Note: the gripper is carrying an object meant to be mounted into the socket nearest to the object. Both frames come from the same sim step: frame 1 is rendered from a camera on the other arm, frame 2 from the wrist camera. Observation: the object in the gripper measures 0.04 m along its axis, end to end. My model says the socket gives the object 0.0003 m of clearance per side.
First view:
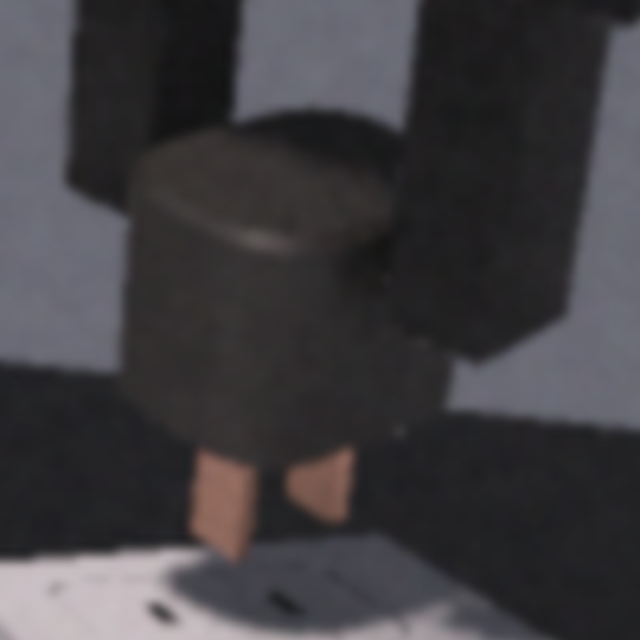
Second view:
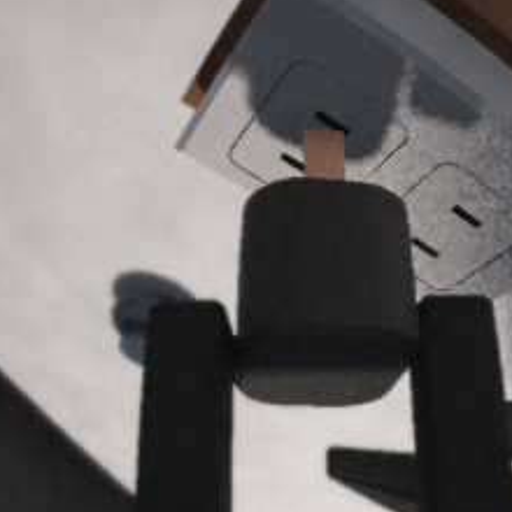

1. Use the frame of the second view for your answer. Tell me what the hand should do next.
Swing the object's back end 17° left and 7° closer to the camera, pivoting on its tip. Turn it 22° clockwise, as seen from its back end. Move the object 1.3 mm left and 4.4 mm farther from the camera. Then guide it straight in.
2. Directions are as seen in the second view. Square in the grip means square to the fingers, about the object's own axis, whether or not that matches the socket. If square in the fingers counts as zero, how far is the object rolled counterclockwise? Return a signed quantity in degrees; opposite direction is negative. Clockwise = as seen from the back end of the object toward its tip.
-9
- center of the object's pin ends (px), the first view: (268,528)
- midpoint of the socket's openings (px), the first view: (223,608)
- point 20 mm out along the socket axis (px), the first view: (221,411)
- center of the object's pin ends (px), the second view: (317,156)
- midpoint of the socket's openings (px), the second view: (313,144)
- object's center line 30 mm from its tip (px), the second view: (320,314)
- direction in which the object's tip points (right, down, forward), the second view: [-0.03, -0.94, 0.35]
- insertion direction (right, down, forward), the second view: [0.22, -0.83, 0.51]
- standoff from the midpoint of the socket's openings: 7.9 mm
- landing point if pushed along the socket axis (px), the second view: (327,129)
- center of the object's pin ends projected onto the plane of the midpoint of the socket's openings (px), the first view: (268,605)
